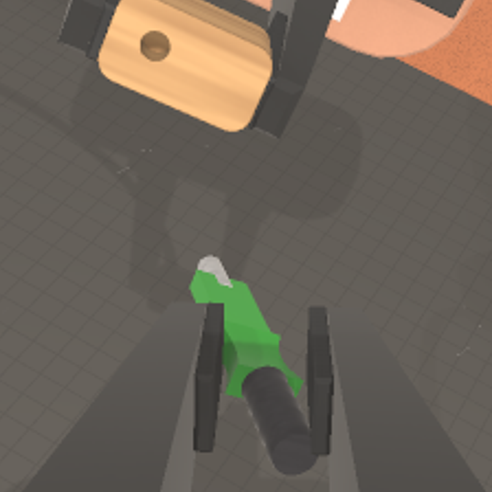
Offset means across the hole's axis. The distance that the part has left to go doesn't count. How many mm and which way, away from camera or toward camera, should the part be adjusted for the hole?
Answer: 29.0 mm toward the camera.
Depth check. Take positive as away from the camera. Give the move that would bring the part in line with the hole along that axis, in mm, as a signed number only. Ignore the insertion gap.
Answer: -29.0
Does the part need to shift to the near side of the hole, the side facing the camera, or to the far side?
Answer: near
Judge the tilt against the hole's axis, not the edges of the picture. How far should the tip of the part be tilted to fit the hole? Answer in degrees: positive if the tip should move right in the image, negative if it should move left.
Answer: +12.8°
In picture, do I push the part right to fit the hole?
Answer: No
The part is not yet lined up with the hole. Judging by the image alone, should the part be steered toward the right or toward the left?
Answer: Toward the left
